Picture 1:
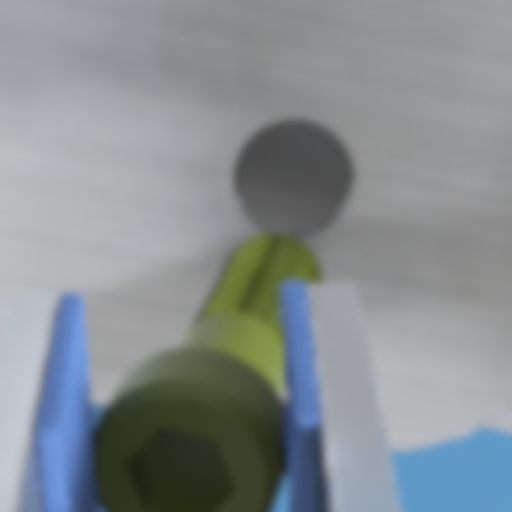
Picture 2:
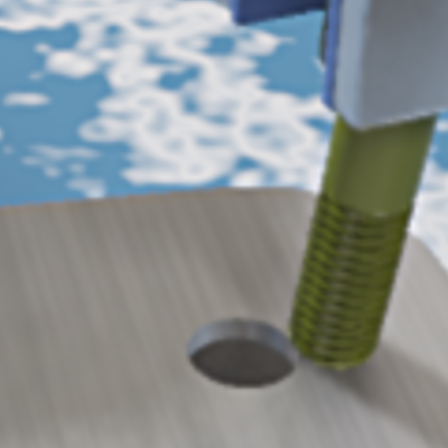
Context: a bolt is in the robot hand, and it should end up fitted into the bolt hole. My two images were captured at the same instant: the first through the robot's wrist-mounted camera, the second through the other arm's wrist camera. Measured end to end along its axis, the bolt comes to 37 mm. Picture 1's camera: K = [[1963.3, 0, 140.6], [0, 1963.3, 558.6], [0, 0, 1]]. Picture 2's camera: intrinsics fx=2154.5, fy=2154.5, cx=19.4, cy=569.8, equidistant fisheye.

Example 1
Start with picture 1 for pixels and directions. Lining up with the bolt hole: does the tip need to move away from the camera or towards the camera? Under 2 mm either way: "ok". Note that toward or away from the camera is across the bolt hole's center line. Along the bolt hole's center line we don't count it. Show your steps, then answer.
Picture 1: tip at [274, 278], bolt hole at [293, 179]
Picture 2: tip at [332, 337], bolt hole at [242, 352]
Let g be the gap along the axis, d the offset away from picture 1's camera, and s the offset to the right in picture 1
s ≈ -1.3 mm
In picture 1 it looks 7.6 mm out along the axis: 0.29 g + 0.96 d + 0.01 s = 7.6
In picture 2 it looks 2.1 mm out along the axis: 0.78 g + 0.3 d + 0.55 s = 2.1
Solving: g = 0.6 mm, d = 7.7 mm
Answer: towards
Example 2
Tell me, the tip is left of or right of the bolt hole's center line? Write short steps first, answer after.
Tip at [274, 278], bolt hole at [293, 179]
Gap along the axis ≈ 0.7 mm
Pushed straight in, it lands at [274, 275]
Its miss has a component of 16.3 px left
Scale that way ≈ 12.96 px/mm
Offset = 16.3 / 12.96 = 1.3 mm
Answer: left
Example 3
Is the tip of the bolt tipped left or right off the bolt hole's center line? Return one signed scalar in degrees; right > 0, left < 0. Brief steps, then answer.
Tip at [274, 278]
30 mm back along its center line: [200, 434]
If it were straight, that would be at [267, 438]
The difference has a component of 68.0 px left
At about 15.47 px/mm, that's 68.0 / 15.47 = 4.4 mm
Its rear end leans asin(4.4 / 30) = 8° that way, so its tip points right
Answer: 8
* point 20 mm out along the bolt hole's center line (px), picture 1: [292, 268]
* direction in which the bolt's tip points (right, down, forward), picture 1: [0.22, -0.46, 0.86]
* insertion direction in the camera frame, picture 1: [0.07, -0.47, 0.88]
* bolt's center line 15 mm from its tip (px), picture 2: [364, 207]
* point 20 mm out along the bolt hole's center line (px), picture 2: [262, 153]
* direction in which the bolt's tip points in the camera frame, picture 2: [-0.06, 0.61, 0.79]
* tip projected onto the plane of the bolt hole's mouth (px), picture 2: [331, 343]
